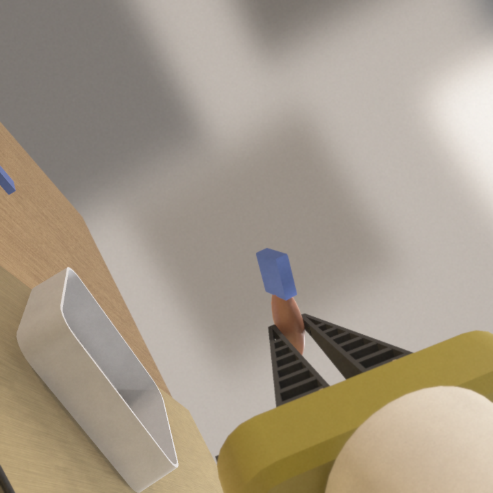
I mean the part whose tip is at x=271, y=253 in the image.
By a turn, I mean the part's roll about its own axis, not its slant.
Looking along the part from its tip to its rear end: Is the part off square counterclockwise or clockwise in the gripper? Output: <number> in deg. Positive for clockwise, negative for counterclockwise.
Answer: -15.9
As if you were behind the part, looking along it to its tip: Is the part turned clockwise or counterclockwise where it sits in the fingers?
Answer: clockwise
